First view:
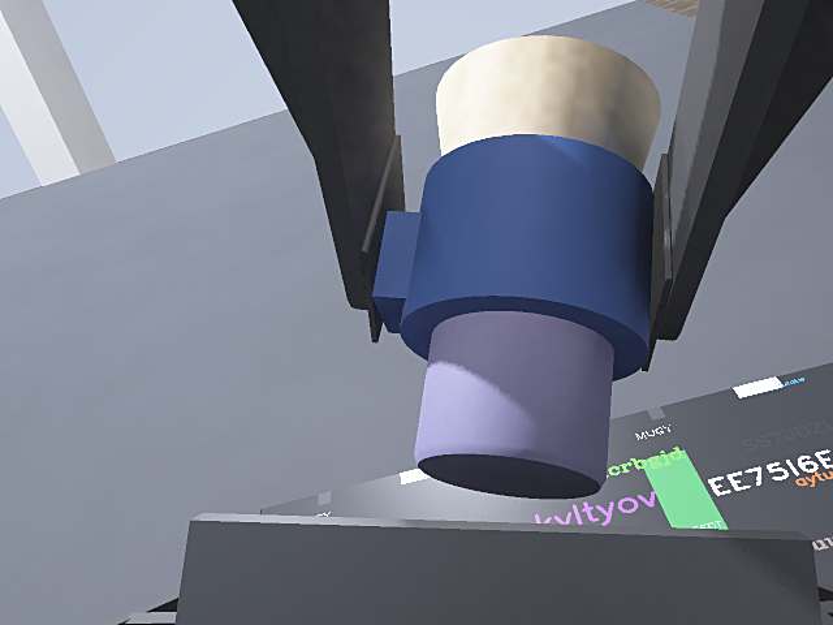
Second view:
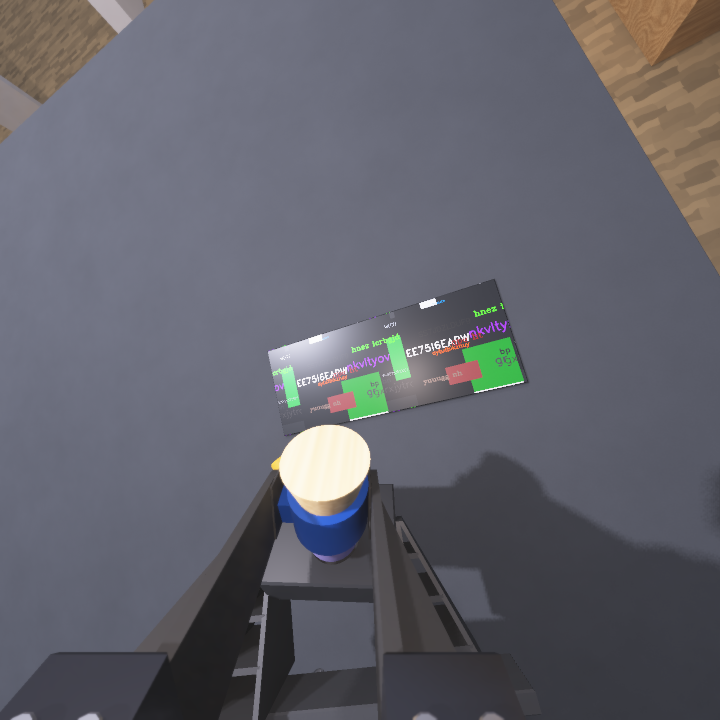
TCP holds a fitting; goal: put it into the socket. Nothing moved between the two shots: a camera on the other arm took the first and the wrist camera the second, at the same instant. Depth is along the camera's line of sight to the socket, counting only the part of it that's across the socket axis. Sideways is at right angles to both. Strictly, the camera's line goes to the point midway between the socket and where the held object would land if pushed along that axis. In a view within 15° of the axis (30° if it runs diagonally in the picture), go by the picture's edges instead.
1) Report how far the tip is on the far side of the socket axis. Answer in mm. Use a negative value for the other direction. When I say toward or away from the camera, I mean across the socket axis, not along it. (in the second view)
-2.4

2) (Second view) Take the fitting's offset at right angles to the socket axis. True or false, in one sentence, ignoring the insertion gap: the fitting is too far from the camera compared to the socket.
False, it is not too far from the camera.

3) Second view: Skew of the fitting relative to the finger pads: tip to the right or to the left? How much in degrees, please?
0.0°

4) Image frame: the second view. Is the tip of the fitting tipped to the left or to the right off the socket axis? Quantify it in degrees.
left, 5.4°

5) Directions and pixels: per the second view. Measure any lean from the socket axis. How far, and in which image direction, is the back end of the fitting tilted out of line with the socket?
5.4° to the right
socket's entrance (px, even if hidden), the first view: [501, 544]
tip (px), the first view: [507, 478]
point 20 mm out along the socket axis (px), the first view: [503, 362]
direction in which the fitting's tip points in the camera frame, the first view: [-0.14, 0.91, -0.38]
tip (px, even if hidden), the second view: [333, 533]
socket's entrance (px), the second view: [334, 535]
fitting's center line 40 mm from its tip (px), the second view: [326, 470]
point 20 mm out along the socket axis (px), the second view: [327, 509]
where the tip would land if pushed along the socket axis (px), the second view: [335, 541]
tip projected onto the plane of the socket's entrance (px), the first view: [506, 542]

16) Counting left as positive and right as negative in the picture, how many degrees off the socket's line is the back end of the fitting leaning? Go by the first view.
-5.3°

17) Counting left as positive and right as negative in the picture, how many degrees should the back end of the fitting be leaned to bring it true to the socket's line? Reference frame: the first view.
5.3°

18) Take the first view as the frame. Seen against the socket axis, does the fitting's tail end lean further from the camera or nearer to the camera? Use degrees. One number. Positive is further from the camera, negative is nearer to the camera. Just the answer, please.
+1.4

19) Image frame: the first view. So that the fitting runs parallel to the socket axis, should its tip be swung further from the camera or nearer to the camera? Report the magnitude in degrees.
further, 1.4°

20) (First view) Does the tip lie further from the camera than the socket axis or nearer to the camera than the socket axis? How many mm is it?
nearer, 2.3 mm

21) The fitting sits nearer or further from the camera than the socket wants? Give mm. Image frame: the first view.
Nearer, 2.3 mm.
